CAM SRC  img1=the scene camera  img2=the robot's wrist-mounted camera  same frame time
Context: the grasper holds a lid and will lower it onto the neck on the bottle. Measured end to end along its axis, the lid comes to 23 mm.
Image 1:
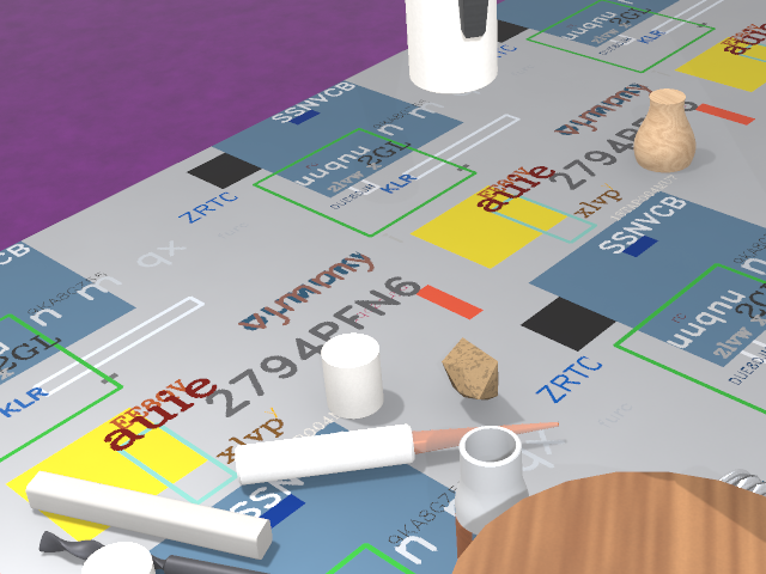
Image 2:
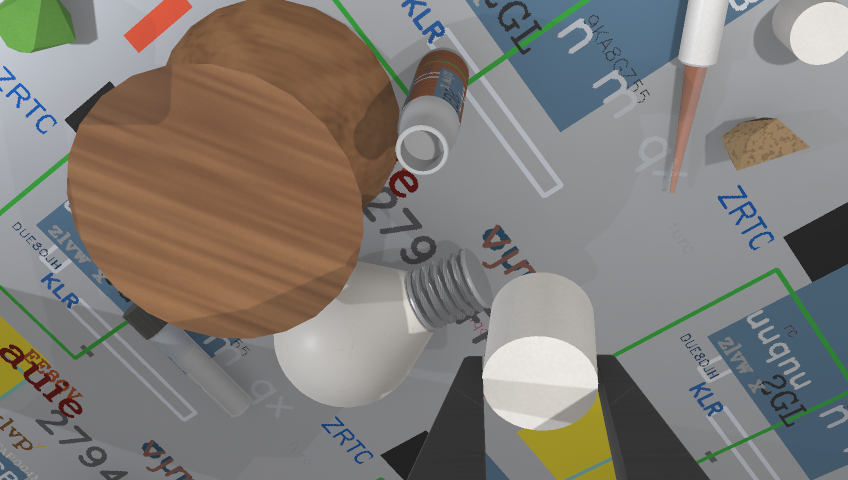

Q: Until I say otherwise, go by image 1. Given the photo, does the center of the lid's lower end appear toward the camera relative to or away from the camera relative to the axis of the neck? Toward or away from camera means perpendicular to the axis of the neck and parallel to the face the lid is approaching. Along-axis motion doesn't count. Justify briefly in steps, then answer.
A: Image 1: leading end at [453, 73], neck at [490, 444]
Image 2: leading end at [541, 316], neck at [422, 150]
Let g be the gap along the axis, d the offset away from image 1's camera, and s the offset to the right in image 1
s ≈ -5.5 mm
In image 1 it looks 88.1 mm out along the axis: 0.76 g + 0.65 d + 0.01 s = 88.1
In image 2 it looks 32.8 mm across the axis (right is positive): 1.0 d + 0.06 s = 32.8
Solving: g = 87.7 mm, d = 33.1 mm
Answer: Away

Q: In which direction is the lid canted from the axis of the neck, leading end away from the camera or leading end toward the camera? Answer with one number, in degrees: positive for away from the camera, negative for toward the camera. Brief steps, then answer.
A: Leading end at [453, 73]
10 mm back along its center line: [452, 35]
If it were straight, that would be at [451, 34]
The difference has a component of 0.7 px toward the camera
At about 1.7 px/mm, that's 0.7 / 1.7 = 0.4 mm
Its rear end leans asin(0.4 / 10) = 2° that way, so its leading end points away from the camera
Answer: 2

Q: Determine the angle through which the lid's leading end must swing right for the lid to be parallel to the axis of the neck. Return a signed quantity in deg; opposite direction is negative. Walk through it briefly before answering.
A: Leading end at [453, 73]
10 mm back along its center line: [452, 35]
If it were straight, that would be at [451, 34]
The difference has a component of 0.4 px right
At about 4.28 px/mm, that's 0.4 / 4.28 = 0.1 mm
Its rear end leans asin(0.1 / 10) = 1° that way, so its leading end points left
Answer: 1
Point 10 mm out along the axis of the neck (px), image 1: [489, 414]
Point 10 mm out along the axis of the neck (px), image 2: [418, 163]
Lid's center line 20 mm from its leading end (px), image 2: [539, 373]
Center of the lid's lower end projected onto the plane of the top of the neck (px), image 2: [535, 157]
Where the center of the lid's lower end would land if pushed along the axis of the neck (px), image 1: [466, 366]
